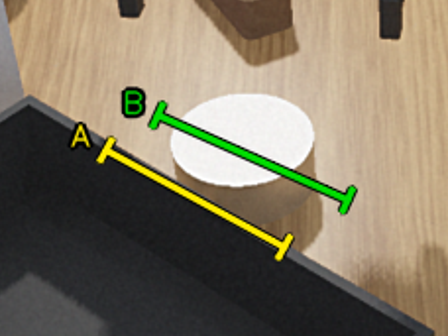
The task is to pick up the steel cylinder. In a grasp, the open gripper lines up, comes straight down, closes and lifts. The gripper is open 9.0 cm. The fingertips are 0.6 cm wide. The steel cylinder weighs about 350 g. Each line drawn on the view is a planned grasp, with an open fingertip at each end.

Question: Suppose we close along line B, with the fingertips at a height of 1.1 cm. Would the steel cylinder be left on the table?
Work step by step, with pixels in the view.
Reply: Open fingertips: [157, 115] and [347, 200]
Way in: clear.
The fingers overlap it by 1.0 cm from their tips.
Width at the pads: 5.2 cm
Once gripped, the pads press on it head-on.
Weight: about 350 g
Center of mass: [244, 158], 0.2 cm horizontally from the middle of where it's gripped
The pads can hold that.
Answer: No
